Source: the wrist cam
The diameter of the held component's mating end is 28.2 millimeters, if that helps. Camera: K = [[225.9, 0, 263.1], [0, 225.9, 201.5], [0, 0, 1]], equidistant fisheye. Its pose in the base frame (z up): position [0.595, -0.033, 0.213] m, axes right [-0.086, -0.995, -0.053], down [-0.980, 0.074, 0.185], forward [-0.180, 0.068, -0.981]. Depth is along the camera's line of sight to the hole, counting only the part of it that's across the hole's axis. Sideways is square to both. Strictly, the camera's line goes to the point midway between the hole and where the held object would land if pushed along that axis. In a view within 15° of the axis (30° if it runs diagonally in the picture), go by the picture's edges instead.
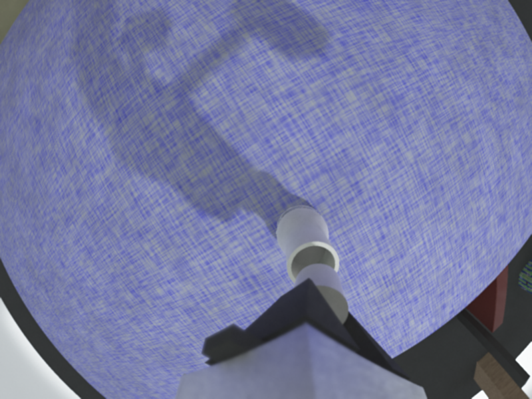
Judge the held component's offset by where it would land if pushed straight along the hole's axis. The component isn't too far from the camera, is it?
Yes, it is.
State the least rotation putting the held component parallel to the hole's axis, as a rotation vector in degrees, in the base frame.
[9, -5, 0]
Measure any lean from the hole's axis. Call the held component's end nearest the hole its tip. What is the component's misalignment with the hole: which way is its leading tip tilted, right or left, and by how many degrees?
Right, 8 degrees
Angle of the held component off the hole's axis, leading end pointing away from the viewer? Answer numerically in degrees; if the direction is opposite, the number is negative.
7
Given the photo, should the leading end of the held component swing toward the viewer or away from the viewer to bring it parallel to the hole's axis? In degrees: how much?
Toward, 7°
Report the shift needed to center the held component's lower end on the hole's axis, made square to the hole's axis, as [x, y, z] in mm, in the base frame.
[4.4, 0.3, 0.0]
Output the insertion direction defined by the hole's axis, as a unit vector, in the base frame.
[0.00, 0.00, -1.00]
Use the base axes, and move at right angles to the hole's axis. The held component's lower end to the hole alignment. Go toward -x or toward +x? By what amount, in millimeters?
+x, 4.4 mm
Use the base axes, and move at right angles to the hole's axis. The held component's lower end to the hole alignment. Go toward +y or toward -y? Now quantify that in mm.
+y, 0.3 mm
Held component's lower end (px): (317, 284)
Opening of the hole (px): (313, 266)
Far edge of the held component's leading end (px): (323, 302)
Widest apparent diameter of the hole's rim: 45 px
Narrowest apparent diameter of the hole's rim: 39 px
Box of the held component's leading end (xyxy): [295, 263, 339, 302]
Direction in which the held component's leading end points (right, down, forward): [0.22, -0.12, 0.97]
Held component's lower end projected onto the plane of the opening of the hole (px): (313, 272)
